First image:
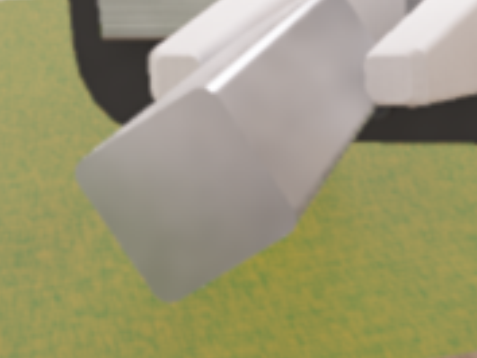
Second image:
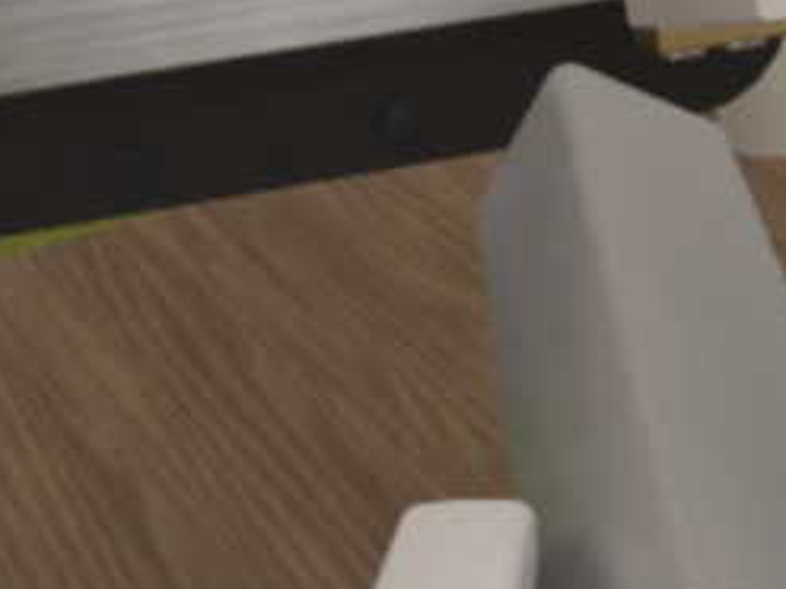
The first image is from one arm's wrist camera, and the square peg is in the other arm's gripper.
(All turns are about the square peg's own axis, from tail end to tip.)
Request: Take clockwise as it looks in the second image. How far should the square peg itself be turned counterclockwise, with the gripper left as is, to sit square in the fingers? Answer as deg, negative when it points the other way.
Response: 29
